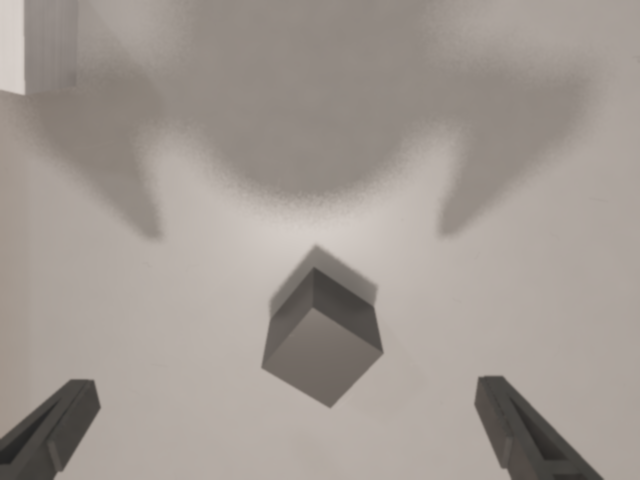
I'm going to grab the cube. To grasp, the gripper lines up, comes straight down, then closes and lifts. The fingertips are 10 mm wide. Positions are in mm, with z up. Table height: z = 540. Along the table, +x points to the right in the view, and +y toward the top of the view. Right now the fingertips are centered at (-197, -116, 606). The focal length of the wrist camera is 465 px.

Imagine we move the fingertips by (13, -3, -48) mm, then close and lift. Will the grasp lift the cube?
No.
